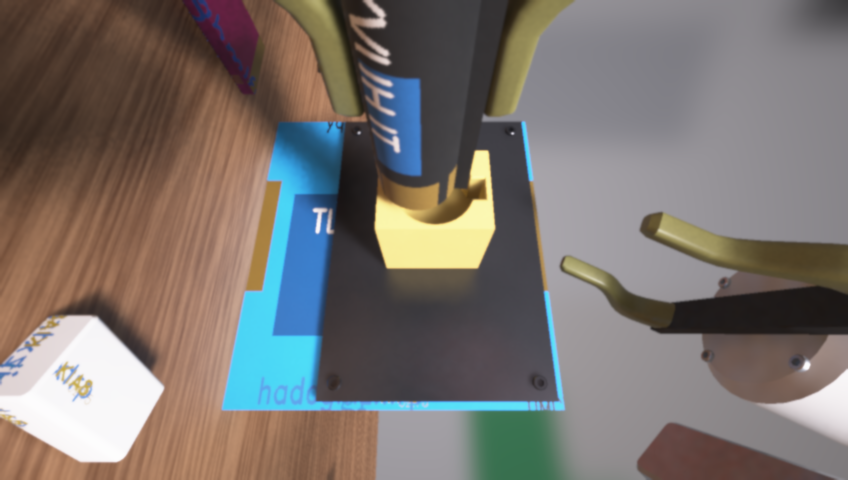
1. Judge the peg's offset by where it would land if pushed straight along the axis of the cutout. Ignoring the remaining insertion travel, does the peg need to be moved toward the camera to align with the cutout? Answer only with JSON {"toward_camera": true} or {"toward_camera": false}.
{"toward_camera": true}
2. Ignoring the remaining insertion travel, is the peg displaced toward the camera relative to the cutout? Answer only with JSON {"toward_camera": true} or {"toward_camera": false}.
{"toward_camera": false}
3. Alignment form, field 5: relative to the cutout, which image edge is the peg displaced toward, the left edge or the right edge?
Left edge
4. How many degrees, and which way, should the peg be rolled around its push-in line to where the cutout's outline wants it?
5.3° counterclockwise.
